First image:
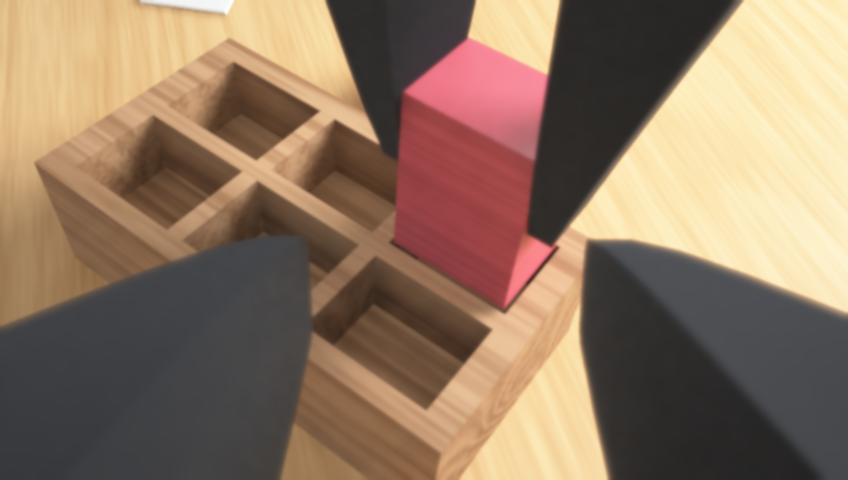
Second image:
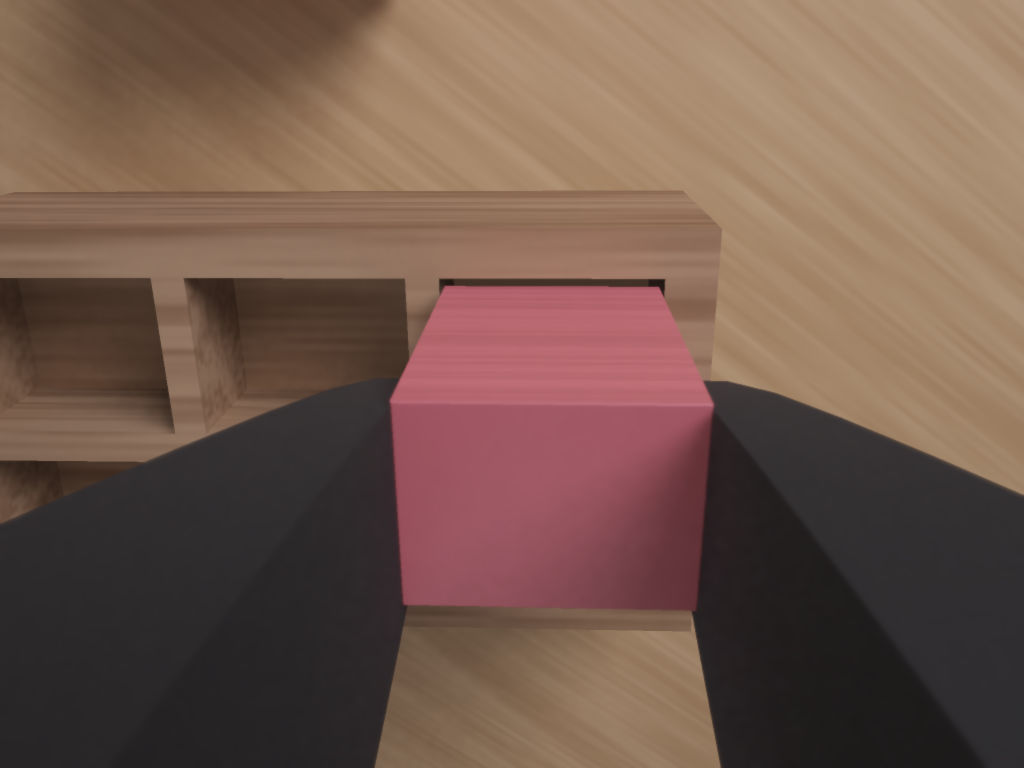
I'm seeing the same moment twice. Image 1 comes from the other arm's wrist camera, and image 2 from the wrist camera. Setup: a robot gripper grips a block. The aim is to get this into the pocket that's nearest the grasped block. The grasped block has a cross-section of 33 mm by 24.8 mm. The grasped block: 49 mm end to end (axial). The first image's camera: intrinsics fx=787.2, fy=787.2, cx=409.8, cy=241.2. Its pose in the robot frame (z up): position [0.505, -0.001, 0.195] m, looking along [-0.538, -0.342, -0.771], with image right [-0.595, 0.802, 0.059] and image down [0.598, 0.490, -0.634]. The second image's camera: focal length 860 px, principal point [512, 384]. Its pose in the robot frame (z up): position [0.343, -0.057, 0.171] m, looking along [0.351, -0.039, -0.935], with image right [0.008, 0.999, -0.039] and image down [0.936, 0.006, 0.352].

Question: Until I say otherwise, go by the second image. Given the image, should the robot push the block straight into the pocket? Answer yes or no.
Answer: Yes. It's lined up and straight, so guide it straight in.
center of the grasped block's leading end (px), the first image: [474, 244]
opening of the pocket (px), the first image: [474, 244]
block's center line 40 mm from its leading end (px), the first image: [496, 126]
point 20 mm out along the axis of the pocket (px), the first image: [485, 191]
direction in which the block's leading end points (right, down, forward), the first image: [-0.05, 0.64, 0.77]
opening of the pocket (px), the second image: [550, 360]
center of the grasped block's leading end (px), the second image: [550, 362]
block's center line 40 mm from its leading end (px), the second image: [549, 474]
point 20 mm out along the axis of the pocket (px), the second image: [551, 407]
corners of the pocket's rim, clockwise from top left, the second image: [438, 278], [665, 278], [656, 438], [444, 436]
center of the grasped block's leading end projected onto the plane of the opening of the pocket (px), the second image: [550, 361]
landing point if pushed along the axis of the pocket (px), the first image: [474, 245]
